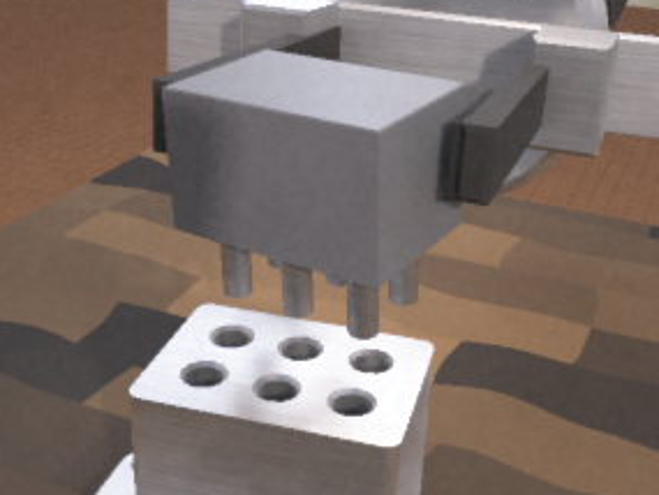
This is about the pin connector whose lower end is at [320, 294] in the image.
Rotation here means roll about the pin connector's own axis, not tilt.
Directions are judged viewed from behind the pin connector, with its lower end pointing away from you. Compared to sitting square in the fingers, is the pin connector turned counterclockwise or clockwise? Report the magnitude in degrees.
Clockwise, 14 degrees
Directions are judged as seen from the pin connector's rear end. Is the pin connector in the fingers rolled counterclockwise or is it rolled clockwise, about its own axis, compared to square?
Clockwise
